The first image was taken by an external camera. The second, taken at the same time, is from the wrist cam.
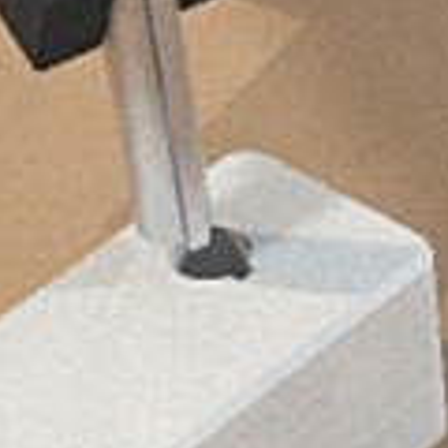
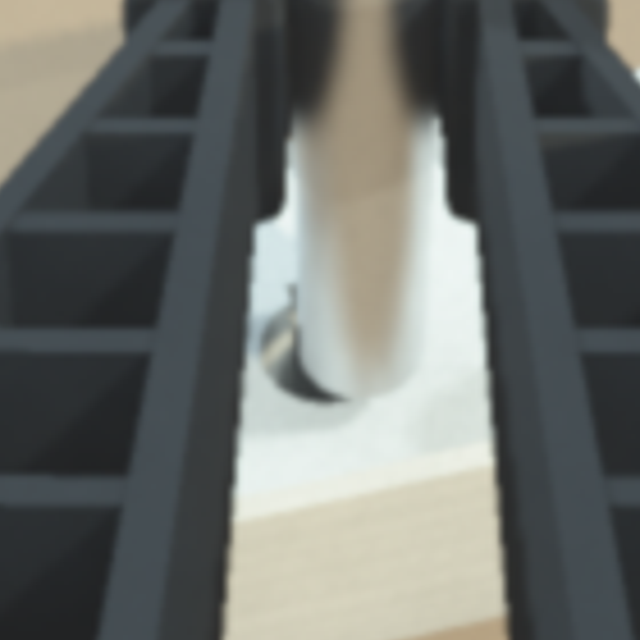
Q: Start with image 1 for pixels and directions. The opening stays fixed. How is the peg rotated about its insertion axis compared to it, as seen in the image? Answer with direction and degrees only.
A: clockwise 14.6 degrees
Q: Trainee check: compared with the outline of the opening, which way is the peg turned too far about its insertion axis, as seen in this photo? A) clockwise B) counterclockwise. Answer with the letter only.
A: A
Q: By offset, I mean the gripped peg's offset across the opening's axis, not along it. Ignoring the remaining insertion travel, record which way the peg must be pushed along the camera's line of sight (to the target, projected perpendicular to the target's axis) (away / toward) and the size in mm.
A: Toward, 1.1 mm
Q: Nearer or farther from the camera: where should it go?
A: nearer
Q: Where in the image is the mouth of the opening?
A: (209, 253)
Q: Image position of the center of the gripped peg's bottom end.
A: (174, 224)
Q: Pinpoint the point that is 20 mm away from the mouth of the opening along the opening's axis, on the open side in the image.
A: (191, 118)
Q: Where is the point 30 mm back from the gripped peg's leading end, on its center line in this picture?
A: (137, 12)
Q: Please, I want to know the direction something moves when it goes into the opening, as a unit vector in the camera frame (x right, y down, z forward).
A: [0.01, 0.64, 0.77]
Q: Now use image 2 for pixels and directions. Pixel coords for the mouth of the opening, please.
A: (325, 348)
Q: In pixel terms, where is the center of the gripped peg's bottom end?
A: (362, 347)
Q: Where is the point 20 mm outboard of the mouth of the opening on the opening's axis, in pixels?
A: (321, 193)
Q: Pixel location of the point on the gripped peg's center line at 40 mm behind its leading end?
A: (366, 10)
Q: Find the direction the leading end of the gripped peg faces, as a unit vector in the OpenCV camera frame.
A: [-0.01, 0.63, 0.78]
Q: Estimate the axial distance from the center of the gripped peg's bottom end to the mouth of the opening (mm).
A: 4.1 mm
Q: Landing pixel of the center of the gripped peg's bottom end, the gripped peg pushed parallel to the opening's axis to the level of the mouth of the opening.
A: (362, 376)
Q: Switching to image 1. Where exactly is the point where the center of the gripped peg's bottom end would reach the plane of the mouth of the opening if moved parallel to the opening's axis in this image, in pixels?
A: (178, 251)
